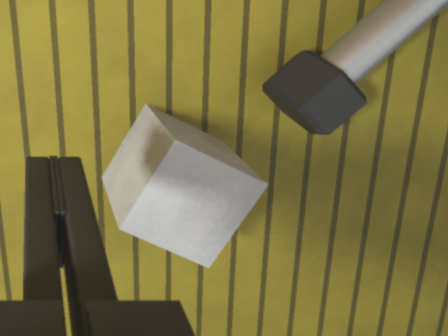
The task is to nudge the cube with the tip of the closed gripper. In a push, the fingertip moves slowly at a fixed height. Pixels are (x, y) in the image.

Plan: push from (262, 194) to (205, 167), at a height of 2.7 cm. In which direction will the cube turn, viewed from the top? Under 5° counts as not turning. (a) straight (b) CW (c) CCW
c
